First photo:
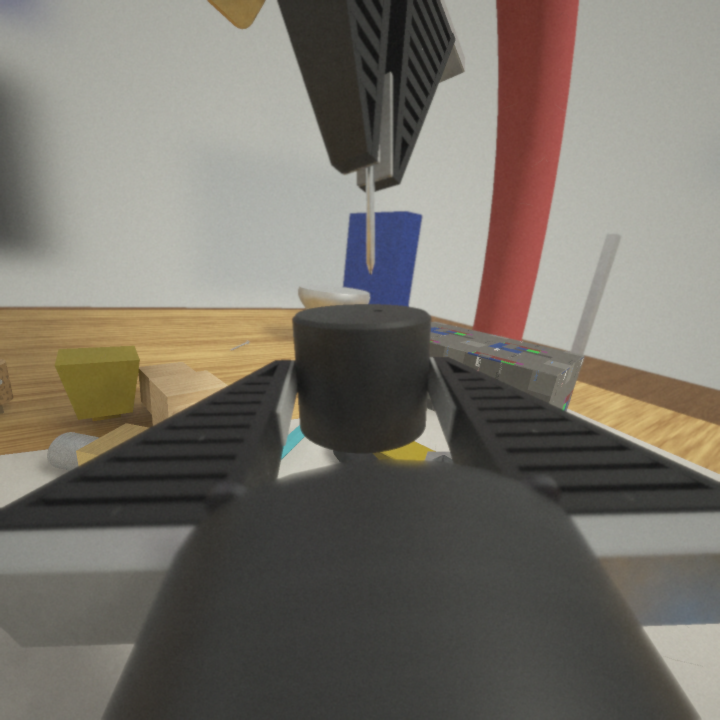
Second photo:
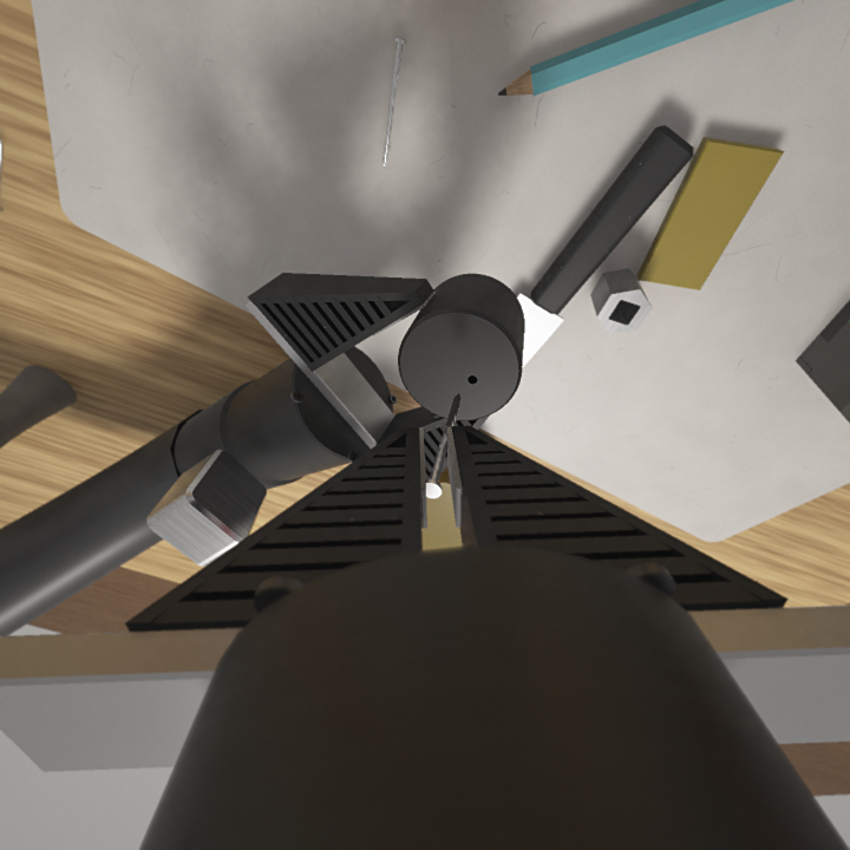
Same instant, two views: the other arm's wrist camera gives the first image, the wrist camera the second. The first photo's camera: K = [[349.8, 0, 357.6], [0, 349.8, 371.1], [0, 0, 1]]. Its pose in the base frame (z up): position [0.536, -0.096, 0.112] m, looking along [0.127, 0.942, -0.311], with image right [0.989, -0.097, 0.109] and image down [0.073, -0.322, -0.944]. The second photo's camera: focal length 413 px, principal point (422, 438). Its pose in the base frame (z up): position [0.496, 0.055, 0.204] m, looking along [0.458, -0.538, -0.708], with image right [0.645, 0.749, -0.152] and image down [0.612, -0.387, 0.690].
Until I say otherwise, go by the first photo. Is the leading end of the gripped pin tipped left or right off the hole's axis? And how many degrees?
0°
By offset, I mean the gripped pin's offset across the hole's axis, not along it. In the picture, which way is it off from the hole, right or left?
left
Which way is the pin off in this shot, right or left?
It's off to the left.
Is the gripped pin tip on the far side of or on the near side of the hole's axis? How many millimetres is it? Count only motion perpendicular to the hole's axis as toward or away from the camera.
Near side, 1.9 mm
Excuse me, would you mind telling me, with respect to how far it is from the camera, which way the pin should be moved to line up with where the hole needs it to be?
Farther from the camera
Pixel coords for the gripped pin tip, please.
(370, 274)
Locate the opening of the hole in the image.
(378, 310)
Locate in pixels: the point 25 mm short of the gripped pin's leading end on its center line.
(370, 172)
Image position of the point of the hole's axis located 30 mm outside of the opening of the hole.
(378, 196)
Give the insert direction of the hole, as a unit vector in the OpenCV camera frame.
[0.01, 0.95, 0.31]
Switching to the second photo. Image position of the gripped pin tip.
(459, 393)
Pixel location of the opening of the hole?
(472, 379)
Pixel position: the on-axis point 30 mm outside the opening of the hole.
(457, 438)
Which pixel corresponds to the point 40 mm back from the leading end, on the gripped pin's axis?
(431, 489)
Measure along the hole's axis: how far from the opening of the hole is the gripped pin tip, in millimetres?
10.1 mm
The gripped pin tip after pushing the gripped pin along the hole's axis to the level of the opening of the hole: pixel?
(463, 376)
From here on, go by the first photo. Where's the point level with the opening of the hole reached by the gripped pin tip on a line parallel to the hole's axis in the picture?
(370, 311)
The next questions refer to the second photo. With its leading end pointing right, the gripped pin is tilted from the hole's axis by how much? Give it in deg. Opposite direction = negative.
0
